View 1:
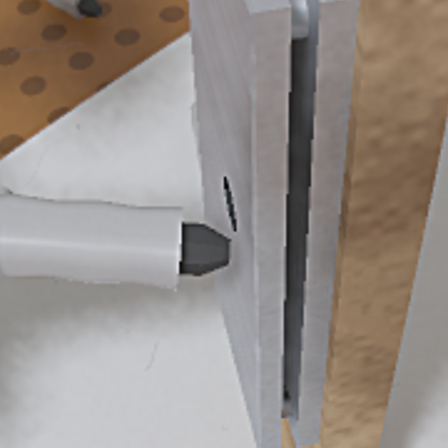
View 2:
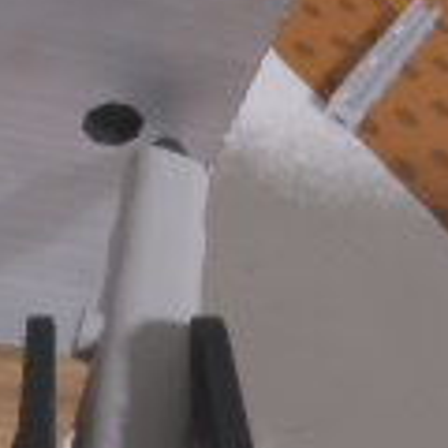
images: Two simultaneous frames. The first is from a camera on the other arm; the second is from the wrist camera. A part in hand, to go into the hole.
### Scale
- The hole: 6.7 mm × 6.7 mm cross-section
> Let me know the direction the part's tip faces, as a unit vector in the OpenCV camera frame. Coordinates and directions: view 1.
[0.99, 0.07, 0.15]
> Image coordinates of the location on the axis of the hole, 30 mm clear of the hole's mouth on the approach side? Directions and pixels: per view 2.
(129, 392)
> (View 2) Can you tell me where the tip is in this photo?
(168, 147)
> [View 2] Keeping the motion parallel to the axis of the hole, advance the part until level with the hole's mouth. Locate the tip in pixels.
(167, 137)
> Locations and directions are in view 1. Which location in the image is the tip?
(229, 251)
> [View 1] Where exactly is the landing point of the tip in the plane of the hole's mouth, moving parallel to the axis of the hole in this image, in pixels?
(242, 249)
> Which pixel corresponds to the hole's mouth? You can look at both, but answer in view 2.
(113, 124)
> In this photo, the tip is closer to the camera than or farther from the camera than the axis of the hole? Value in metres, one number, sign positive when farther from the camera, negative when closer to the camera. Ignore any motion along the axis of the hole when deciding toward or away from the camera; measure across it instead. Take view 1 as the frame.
-0.004
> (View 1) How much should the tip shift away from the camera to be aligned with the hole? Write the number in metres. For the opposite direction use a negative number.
0.004
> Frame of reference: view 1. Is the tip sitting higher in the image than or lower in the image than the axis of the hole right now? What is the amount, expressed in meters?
Lower, 0.006 m
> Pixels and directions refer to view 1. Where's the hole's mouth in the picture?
(230, 204)
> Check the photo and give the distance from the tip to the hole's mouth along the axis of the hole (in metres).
0.002 m
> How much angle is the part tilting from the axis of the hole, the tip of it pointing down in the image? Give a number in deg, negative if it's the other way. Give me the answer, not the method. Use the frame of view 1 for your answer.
15
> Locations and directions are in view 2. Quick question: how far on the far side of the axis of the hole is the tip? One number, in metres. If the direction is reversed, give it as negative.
0.003
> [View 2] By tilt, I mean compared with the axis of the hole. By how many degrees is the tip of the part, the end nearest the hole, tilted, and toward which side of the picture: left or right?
9° to the right
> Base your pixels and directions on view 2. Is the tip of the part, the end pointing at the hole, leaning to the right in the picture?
Yes
